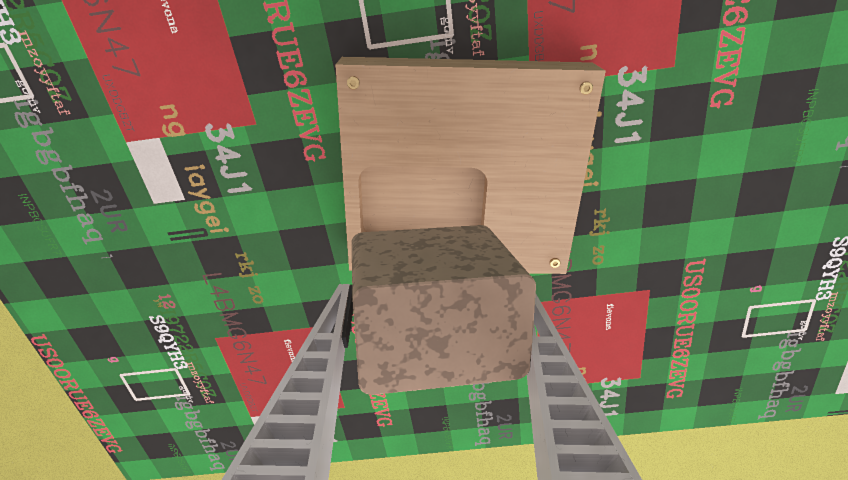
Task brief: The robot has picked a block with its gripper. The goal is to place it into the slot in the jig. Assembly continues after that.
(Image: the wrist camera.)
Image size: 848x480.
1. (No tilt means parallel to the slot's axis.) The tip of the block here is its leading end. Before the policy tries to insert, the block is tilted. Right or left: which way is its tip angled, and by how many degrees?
Left, 8 degrees

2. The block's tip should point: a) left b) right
b

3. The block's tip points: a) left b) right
a

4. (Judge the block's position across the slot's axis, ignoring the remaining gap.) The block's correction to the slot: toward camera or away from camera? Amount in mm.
Away from camera, 1 mm.

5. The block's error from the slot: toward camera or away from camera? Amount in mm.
Toward camera, 1 mm.

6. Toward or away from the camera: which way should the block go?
Away from the camera

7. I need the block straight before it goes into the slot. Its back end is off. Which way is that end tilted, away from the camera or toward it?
Toward the camera.
